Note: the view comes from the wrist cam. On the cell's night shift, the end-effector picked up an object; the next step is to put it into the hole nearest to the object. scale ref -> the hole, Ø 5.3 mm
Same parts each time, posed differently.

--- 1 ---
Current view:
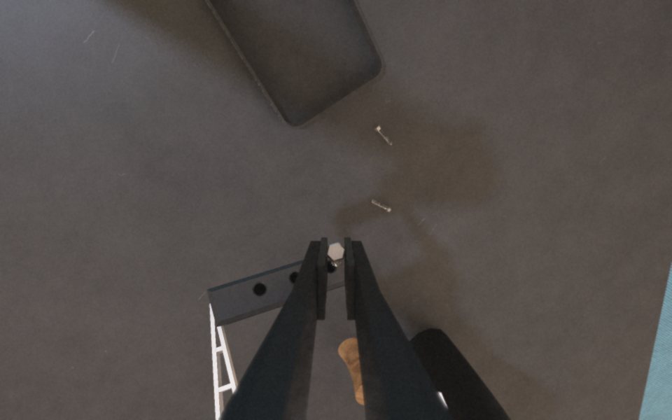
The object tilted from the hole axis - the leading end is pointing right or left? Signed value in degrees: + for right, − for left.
10
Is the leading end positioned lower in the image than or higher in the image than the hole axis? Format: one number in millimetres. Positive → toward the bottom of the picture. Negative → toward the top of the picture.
0
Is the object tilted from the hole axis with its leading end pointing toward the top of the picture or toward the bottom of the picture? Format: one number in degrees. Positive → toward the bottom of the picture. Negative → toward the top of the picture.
-1
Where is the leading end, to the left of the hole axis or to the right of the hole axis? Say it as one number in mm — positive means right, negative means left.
0
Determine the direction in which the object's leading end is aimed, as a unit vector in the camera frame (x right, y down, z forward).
[0.00, 0.25, 0.97]

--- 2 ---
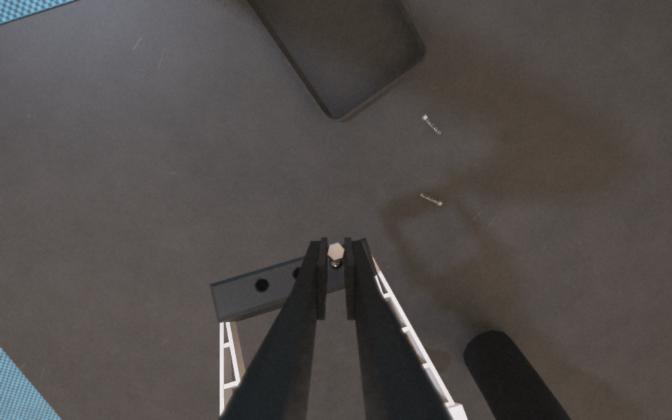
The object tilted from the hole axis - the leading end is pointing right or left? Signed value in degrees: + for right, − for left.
-1
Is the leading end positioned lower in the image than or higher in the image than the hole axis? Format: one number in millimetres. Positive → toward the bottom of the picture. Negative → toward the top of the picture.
0
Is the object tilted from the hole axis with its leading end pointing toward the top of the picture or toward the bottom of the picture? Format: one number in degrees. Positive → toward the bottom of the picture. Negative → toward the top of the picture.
0
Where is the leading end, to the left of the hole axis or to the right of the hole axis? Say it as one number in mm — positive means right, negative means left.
-1
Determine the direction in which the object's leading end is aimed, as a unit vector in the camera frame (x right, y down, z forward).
[-0.01, 0.25, 0.97]
